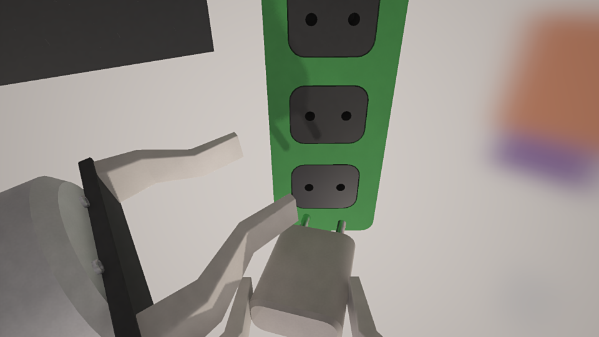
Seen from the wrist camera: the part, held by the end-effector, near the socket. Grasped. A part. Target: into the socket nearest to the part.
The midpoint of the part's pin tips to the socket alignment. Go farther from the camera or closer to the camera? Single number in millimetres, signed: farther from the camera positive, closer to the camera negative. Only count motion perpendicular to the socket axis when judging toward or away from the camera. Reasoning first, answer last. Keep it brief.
Tip at (324, 219), socket at (324, 187)
Gap along the axis ≈ 25.4 mm
Pushed straight in, it lands at (321, 191)
Its miss has a component of 3.5 px farther from the camera
Scale that way ≈ 1.35 px/mm
Offset = 3.5 / 1.35 = 2.6 mm
Final answer: -2.6

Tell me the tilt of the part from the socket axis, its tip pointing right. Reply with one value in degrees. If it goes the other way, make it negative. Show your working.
Tip at (324, 219)
50 mm back along its center line: (300, 300)
If it were straight, that would be at (333, 303)
The difference has a component of 33.0 px left
At about 2.5 px/mm, that's 33.0 / 2.5 = 13.2 mm
Its back end leans asin(13.2 / 50) = 15° that way, so its tip points right
Final answer: 15

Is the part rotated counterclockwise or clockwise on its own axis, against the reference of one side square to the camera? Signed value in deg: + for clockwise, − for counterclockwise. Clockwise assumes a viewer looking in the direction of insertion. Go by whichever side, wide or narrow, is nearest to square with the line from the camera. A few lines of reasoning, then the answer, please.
Across its tip, its midline runs from (303, 215) to (345, 223)
Square to the camera, that would run from (303, 212) to (345, 225)
So it's rolled about 10° counterclockwise
Final answer: -10

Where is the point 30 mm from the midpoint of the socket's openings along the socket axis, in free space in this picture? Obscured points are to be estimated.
(329, 221)

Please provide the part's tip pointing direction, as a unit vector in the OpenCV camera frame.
[0.26, -0.52, 0.81]

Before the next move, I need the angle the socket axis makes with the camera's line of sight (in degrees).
36
